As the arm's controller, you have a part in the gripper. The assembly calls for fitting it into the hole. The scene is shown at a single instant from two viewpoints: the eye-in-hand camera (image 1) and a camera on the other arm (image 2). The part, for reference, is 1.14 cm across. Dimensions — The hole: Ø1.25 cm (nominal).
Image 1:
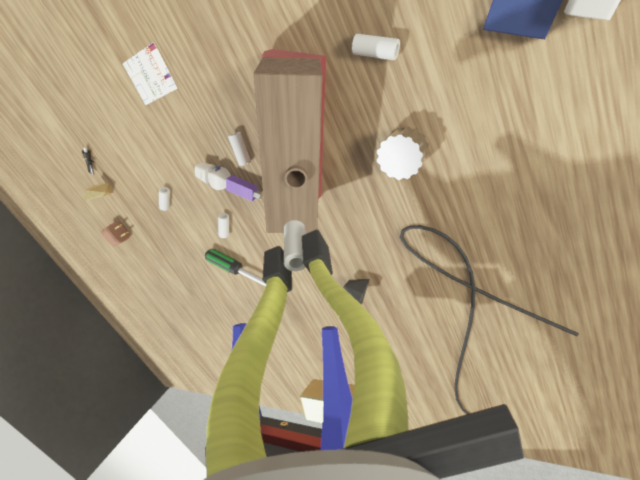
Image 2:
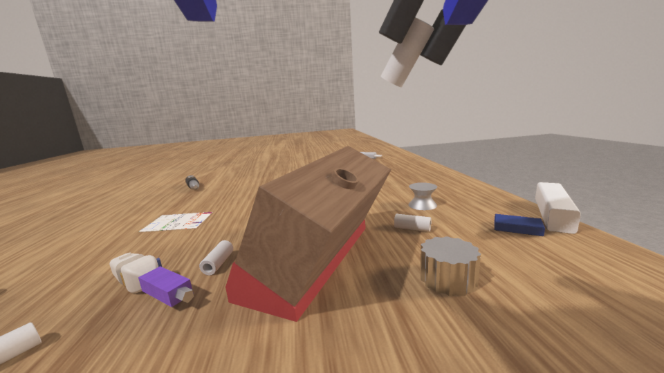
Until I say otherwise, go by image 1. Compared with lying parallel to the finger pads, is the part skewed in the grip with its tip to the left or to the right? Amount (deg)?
0°
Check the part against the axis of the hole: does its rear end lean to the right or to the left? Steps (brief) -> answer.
Tip at (294, 229)
20 mm back along its center line: (295, 253)
If it were straight, that would be at (293, 253)
The difference has a component of 2.5 px to the right
At about 2.05 px/mm, that's 2.5 / 2.05 = 1.2 mm
Its rear end leans asin(1.2 / 20) = 3° that way, so its tip points to the left
Final answer: Right
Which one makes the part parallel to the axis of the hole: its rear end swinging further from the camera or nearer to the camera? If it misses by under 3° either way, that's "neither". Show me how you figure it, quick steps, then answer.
Tip at (294, 229)
20 mm back along its center line: (295, 253)
If it were straight, that would be at (293, 253)
The difference has a component of 0.0 px further from the camera
At about 1.57 px/mm, that's 0.0 / 1.57 = 0.0 mm
Its rear end leans asin(0.0 / 20) = 0° that way
Final answer: neither
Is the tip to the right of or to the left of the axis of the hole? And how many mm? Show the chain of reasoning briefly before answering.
Tip at (294, 229), hole at (296, 179)
Gap along the axis ≈ 54.3 mm
Pushed straight in, it lands at (297, 180)
Its miss has a component of 1.2 px to the right
Scale that way ≈ 1.52 px/mm
Offset = 1.2 / 1.52 = 0.8 mm
Final answer: Right, 0.8 mm
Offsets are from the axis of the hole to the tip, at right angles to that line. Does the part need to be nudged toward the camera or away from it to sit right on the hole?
Toward it
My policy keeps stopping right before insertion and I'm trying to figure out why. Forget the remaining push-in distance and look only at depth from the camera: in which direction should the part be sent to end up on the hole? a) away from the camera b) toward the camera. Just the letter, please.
b
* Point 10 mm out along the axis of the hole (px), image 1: (295, 186)
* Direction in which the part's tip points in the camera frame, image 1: [-0.09, -0.62, 0.78]
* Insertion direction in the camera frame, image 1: [-0.03, -0.61, 0.79]
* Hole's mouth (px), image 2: (346, 175)
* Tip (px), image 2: (391, 81)
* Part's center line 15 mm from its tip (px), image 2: (408, 50)
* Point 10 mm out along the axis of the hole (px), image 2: (353, 160)
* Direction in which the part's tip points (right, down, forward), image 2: [-0.42, 0.79, 0.46]
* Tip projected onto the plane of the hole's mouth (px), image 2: (346, 176)
